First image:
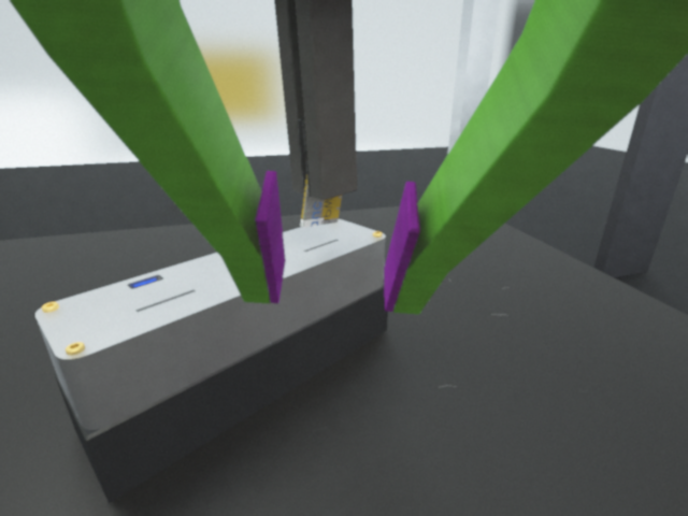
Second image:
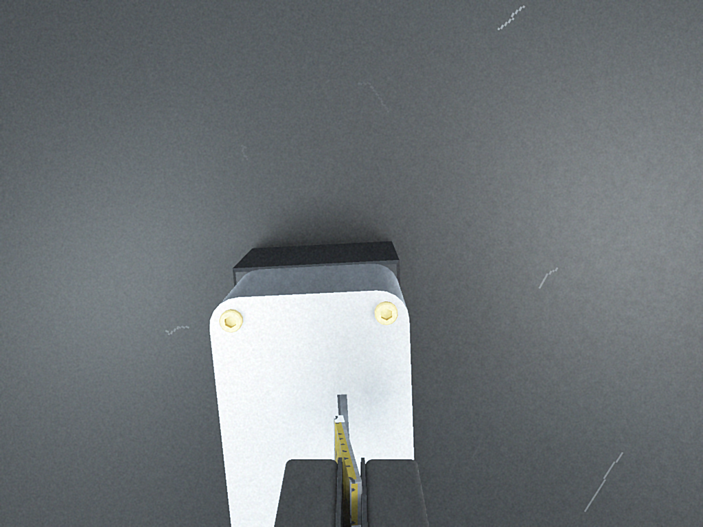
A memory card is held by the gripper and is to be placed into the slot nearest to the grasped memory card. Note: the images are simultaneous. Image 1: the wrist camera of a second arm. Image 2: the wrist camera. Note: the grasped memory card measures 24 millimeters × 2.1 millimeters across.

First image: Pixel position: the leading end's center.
(319,224)

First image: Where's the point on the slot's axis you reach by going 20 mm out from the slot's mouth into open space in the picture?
(320,210)

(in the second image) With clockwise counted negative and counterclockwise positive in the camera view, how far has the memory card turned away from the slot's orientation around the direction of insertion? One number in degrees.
-3°

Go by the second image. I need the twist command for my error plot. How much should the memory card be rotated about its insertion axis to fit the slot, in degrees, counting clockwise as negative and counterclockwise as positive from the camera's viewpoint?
3°

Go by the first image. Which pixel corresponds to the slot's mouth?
(321,245)

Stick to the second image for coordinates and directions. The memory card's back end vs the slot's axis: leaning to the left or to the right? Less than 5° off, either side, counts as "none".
Right

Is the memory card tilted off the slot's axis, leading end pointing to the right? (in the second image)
No

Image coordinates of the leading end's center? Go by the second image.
(338,465)

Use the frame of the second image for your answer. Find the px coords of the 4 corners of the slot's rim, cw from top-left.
(337,394), (346,394), (352,482), (342,482)

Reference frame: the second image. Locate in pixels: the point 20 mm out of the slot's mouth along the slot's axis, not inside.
(343,485)

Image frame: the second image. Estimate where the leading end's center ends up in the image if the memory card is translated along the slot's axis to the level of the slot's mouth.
(339,439)

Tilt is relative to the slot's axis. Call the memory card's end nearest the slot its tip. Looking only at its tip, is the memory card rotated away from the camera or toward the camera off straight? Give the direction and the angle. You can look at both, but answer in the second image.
Away from the camera, 6°

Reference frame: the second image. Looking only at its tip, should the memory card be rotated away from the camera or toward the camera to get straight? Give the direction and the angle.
Toward the camera, 6°

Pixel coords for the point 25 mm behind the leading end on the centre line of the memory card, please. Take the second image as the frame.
(351,525)

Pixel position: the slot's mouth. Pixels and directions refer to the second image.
(344,439)

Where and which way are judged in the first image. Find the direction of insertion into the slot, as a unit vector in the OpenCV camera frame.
[0.00, 0.91, 0.41]

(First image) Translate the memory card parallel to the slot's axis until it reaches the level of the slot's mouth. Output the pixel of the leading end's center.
(320,244)

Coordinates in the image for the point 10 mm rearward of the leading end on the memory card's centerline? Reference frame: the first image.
(322,206)

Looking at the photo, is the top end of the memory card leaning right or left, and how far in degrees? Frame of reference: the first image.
Right, 9°

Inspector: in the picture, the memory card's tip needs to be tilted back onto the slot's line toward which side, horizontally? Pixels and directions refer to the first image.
Right
